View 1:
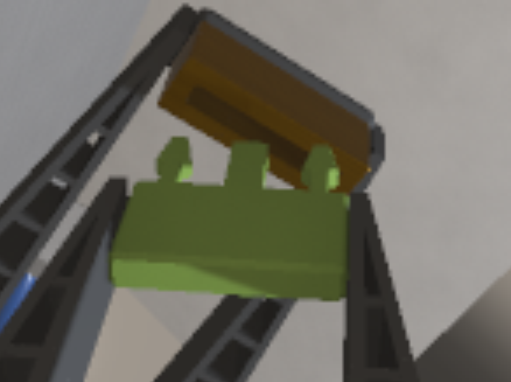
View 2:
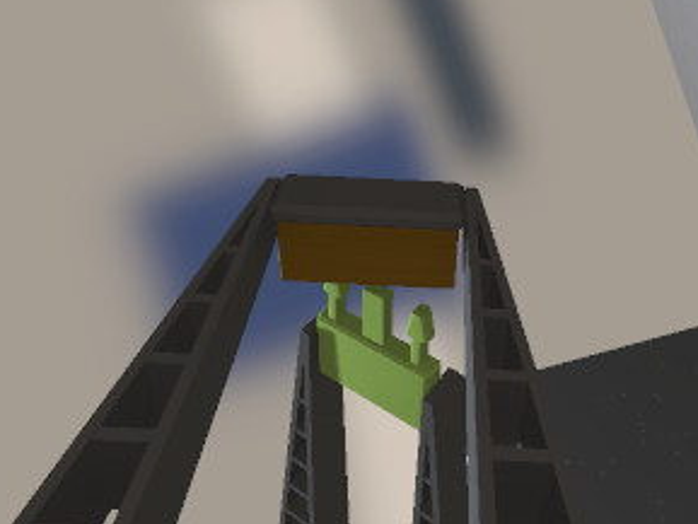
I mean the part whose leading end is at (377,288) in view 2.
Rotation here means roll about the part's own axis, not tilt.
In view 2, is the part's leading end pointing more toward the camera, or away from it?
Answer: Toward
